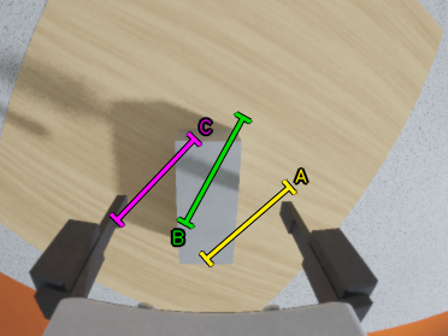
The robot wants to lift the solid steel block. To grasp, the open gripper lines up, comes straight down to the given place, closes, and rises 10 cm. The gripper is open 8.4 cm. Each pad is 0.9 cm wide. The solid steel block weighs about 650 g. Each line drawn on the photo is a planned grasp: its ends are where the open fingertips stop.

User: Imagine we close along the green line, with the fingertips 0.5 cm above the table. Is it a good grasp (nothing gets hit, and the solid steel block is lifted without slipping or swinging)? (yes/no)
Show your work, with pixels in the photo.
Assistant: Open fingertips: (185, 223) and (243, 117)
Way in: a finger hits the solid steel block at (189, 244).
Answer: no
